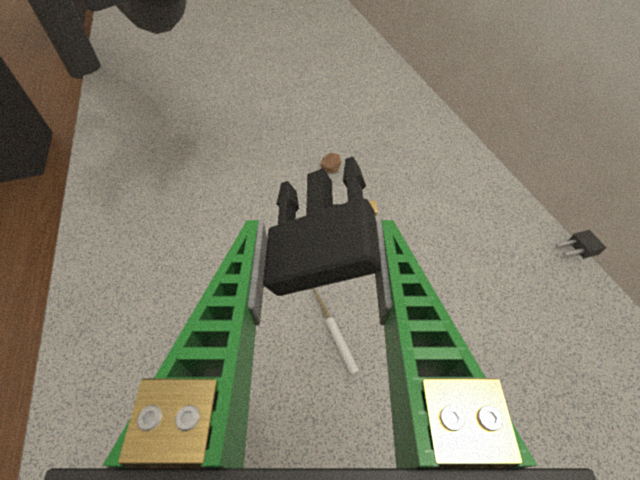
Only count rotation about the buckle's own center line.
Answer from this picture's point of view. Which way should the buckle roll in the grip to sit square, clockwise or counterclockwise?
Clockwise
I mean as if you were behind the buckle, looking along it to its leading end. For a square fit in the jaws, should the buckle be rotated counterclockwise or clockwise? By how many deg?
27° clockwise
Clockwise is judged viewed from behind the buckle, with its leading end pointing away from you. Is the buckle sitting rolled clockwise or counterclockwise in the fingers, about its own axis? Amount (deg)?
27° counterclockwise
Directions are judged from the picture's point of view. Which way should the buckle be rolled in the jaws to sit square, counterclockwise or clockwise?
Clockwise
